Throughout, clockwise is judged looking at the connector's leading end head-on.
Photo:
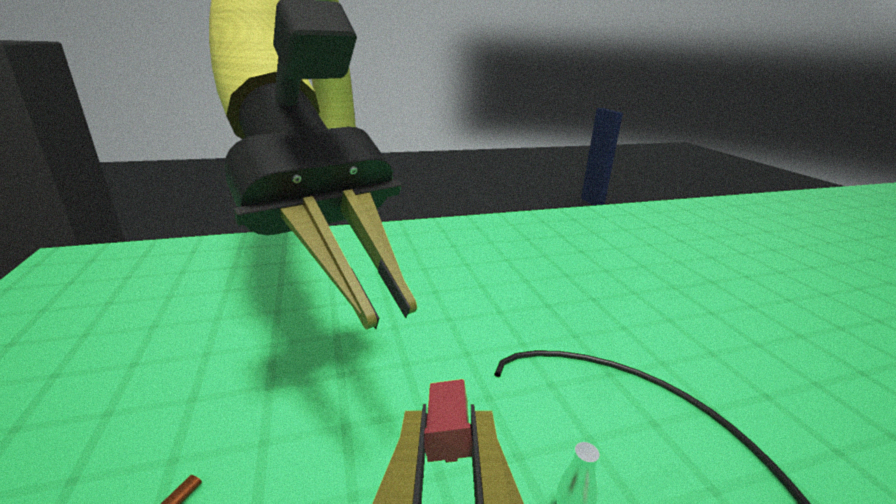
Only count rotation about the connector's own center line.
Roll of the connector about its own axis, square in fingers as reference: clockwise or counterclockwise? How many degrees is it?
9° clockwise
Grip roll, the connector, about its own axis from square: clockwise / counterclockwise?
clockwise
